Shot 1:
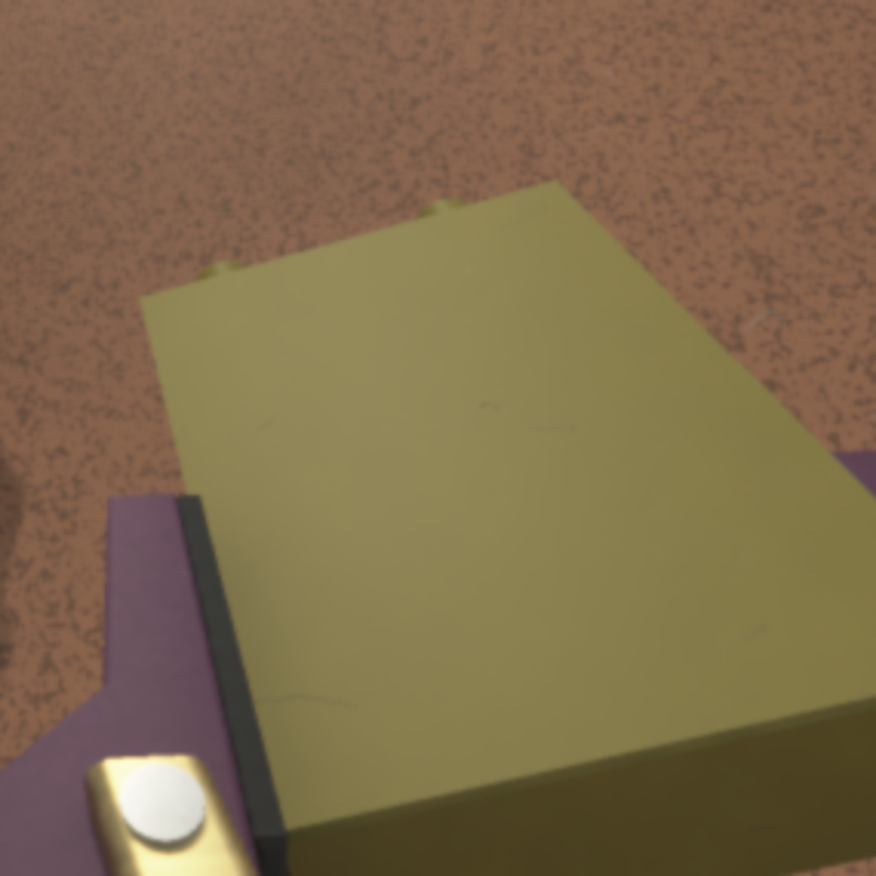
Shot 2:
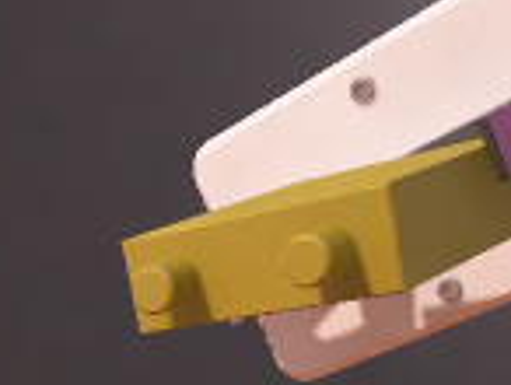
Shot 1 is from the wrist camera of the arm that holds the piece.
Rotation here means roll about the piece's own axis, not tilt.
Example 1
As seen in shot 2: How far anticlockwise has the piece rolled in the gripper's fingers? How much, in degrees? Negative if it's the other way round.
-14

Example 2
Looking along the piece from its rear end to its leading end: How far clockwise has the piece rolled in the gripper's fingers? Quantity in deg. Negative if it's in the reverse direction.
-14

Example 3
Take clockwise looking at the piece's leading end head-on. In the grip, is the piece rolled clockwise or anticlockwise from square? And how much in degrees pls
Clockwise, 14°

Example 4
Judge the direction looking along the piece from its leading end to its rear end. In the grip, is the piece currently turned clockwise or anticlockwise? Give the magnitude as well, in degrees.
Clockwise, 14°
